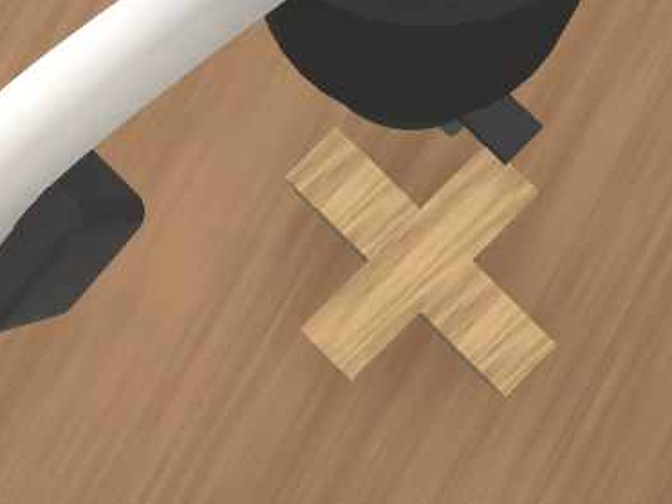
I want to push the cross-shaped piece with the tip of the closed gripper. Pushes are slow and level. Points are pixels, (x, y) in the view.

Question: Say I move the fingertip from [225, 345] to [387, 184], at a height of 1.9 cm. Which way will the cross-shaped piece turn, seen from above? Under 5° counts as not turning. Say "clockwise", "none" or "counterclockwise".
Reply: clockwise
